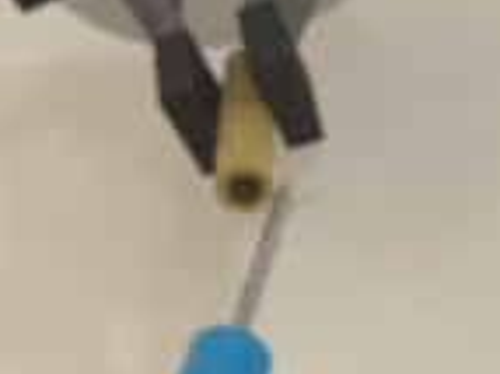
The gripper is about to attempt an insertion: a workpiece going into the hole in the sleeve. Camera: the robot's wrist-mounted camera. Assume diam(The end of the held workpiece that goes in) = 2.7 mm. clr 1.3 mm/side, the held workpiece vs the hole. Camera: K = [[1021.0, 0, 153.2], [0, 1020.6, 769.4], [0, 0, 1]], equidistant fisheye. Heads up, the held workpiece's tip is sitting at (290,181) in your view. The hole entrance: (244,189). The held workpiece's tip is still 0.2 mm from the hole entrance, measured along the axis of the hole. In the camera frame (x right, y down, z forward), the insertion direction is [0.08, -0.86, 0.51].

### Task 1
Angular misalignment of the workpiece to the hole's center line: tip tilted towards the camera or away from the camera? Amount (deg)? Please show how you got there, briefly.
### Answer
Tip at (290,181)
30 mm back along its center line: (247,306)
If it were straight, that would be at (295,289)
The difference has a component of 21.5 px away from the camera
At about 6.74 px/mm, that's 21.5 / 6.74 = 3.2 mm
Its tail end leans asin(3.2 / 30) = 6° that way, so its tip points towards the camera
Final answer: towards, 6 degrees
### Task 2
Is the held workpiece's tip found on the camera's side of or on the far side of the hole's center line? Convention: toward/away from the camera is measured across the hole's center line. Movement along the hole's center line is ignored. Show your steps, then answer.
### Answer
Tip at (290,181), hole at (244,189)
Gap along the axis ≈ 0.2 mm
Pushed straight in, it lands at (289,181)
Its miss has a component of 8.4 px towards the camera
Scale that way ≈ 5.98 px/mm
Offset = 8.4 / 5.98 = 1.4 mm
Final answer: camera's side
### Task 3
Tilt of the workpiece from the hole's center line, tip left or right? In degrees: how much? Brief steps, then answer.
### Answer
Tip at (290,181)
30 mm back along its center line: (247,306)
If it were straight, that would be at (295,289)
The difference has a component of 48.5 px left
At about 8.29 px/mm, that's 48.5 / 8.29 = 5.9 mm
Its tail end leans asin(5.9 / 30) = 11° that way, so its tip points right
Final answer: right, 11 degrees
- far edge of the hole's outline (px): (244,204)
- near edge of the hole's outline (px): (243,173)
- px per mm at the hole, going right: 7.0
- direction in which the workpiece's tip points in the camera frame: [0.26, -0.89, 0.38]
